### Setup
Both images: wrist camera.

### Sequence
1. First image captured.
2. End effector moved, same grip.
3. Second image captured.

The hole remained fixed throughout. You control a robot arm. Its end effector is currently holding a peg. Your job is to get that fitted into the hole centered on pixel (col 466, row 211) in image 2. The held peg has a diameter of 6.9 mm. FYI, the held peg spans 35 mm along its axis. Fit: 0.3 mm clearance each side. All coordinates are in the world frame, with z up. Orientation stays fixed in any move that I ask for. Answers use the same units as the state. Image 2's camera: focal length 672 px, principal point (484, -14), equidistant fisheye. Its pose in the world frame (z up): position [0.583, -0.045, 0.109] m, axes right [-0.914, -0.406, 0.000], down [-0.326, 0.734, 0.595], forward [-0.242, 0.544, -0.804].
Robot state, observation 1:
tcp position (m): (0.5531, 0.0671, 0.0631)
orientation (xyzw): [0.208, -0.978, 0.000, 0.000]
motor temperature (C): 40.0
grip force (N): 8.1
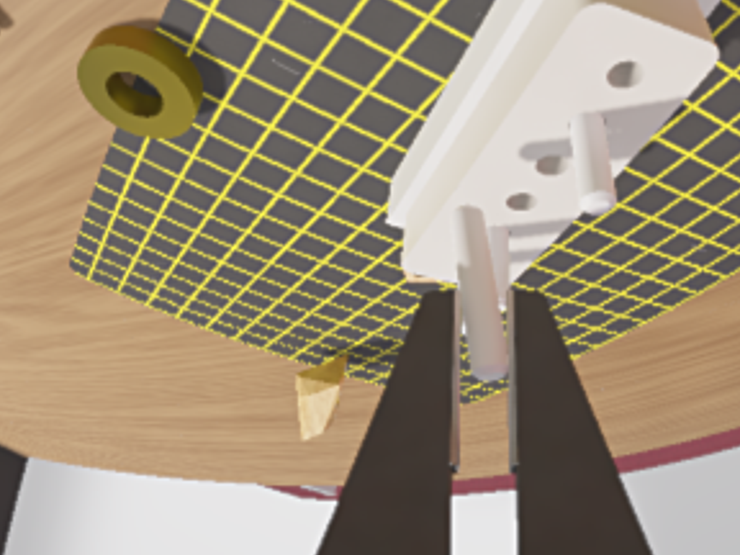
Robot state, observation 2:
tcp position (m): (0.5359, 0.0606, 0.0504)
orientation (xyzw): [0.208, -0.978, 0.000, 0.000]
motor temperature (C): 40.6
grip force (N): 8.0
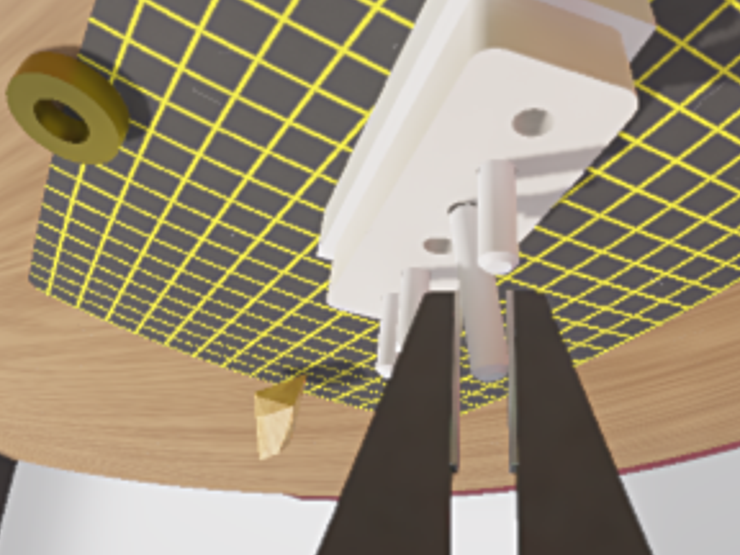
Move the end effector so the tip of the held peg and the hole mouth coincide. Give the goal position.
(0.5355, 0.0616, 0.0499)

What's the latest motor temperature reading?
40.6 C

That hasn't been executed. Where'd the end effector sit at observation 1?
(0.5531, 0.0671, 0.0631)

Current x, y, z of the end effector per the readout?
(0.5359, 0.0606, 0.0504)
